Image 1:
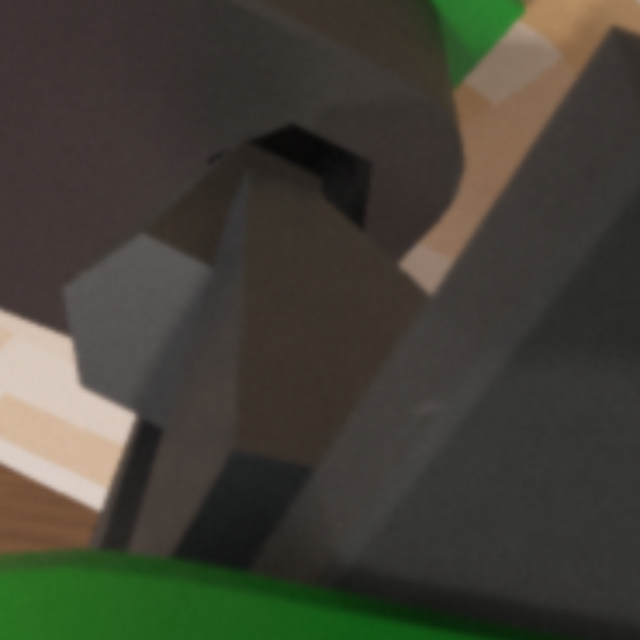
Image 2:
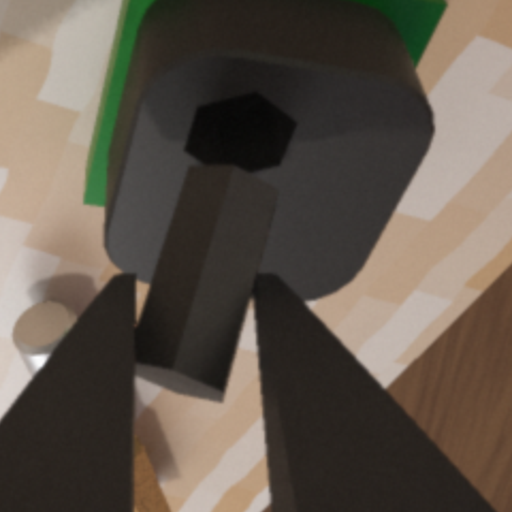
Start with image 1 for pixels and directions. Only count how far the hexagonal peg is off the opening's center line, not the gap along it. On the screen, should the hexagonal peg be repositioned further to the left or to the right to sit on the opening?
It should be repositioned further to the right.
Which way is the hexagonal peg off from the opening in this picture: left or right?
left
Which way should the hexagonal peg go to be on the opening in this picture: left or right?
right
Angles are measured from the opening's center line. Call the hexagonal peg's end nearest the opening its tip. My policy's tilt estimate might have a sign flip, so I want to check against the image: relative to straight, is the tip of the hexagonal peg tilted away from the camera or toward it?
The tip is tilted away from the camera.
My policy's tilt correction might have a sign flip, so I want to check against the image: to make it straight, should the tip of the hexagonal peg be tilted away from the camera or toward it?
The tip should be tilted toward the camera.
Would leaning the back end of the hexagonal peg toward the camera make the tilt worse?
Yes
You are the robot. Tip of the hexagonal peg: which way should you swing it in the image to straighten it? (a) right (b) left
b
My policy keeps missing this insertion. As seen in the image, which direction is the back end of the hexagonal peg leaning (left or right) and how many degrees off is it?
Left, 13 degrees
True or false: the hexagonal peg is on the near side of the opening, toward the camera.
True
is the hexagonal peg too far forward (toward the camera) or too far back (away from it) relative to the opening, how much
too far forward, 3 mm
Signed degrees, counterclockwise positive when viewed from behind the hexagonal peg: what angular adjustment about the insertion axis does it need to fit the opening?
-12
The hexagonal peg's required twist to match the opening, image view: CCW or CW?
CW
